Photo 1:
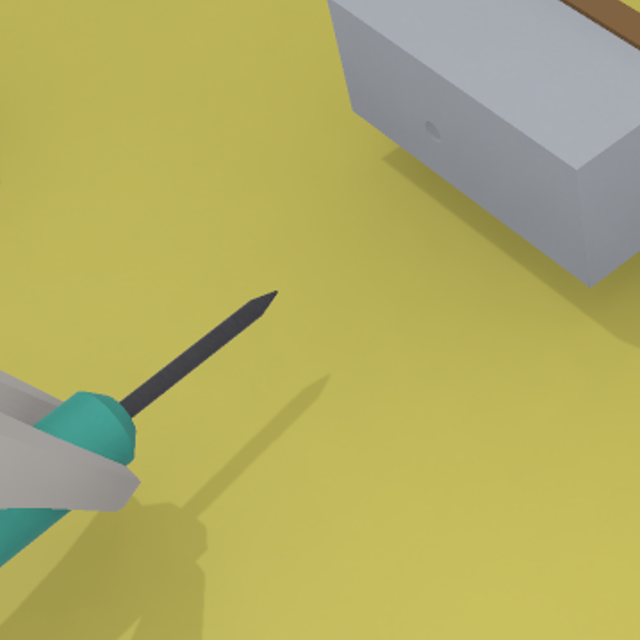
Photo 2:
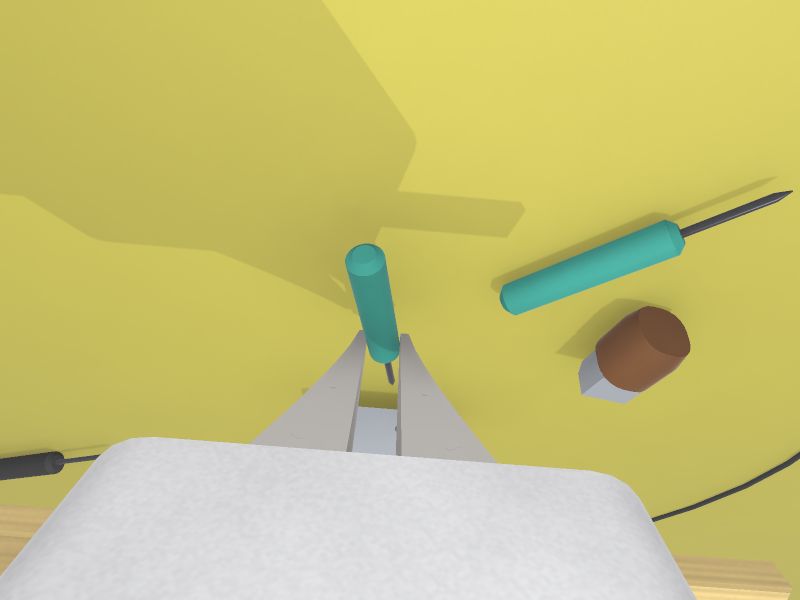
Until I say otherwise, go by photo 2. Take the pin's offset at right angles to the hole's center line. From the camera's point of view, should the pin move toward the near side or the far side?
Toward the near side.

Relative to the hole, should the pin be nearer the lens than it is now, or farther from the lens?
Nearer

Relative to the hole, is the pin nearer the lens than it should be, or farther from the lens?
Farther

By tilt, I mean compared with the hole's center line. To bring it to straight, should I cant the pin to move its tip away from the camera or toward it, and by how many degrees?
Tip toward the camera, 5°

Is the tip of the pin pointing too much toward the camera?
No

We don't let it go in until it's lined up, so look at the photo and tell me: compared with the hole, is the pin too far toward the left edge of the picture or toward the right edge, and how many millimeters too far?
Toward the left edge, 4.3 mm

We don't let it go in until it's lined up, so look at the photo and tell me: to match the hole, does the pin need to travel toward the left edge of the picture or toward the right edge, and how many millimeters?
Toward the right edge, 4.3 mm

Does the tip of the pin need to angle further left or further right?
Further left

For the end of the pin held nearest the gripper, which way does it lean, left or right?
left

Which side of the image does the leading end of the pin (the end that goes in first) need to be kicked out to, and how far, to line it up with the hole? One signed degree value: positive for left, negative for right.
8°
